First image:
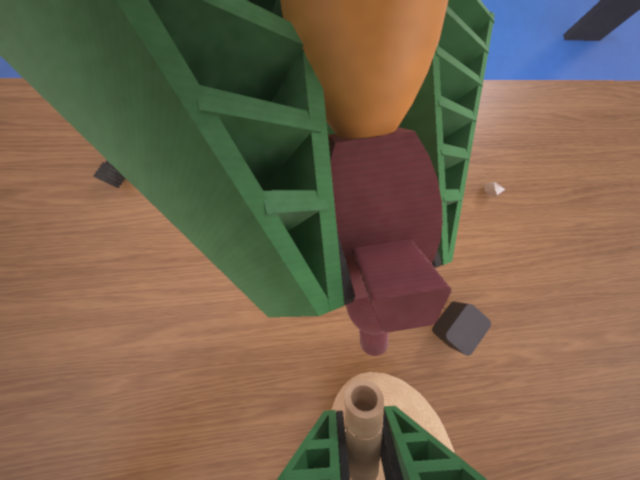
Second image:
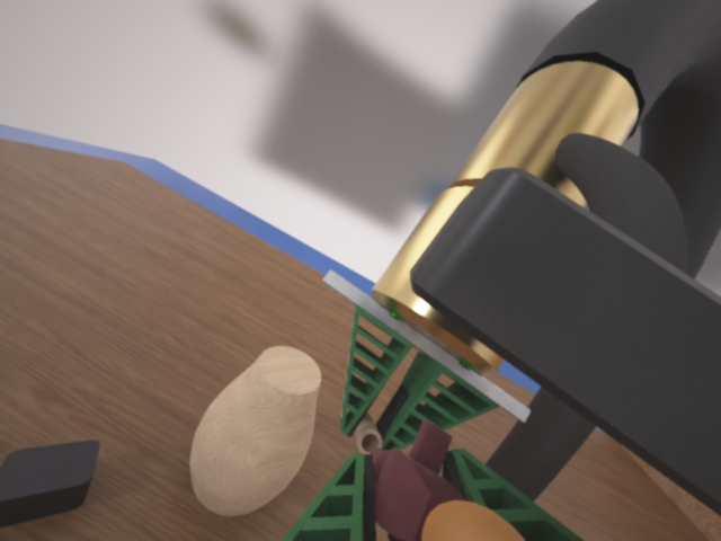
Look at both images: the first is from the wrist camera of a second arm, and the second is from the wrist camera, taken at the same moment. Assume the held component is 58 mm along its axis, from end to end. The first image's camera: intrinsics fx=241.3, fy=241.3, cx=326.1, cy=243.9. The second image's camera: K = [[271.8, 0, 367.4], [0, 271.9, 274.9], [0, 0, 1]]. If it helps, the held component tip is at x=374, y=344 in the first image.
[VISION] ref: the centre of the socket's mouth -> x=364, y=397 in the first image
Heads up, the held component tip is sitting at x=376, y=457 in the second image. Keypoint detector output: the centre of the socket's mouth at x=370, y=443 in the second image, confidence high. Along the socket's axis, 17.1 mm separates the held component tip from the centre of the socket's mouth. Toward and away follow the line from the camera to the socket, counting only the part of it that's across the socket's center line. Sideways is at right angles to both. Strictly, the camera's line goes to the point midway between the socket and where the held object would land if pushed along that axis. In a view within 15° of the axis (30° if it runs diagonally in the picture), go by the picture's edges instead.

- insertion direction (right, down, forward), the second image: [-0.12, 0.23, 0.97]
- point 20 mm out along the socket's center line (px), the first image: x=365, y=327
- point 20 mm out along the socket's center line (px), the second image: x=379, y=468
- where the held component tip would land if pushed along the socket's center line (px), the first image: x=371, y=403
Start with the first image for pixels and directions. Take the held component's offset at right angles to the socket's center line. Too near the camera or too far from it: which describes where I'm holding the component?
Too near the camera.
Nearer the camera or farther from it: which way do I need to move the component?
Farther from it.
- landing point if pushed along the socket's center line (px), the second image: x=369, y=437
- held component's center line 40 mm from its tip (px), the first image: x=365, y=101
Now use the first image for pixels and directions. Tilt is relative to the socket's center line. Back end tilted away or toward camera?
toward
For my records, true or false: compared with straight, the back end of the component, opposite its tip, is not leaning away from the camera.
True
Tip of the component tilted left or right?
Right
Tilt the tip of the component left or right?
Left
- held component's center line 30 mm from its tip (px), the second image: x=422, y=508
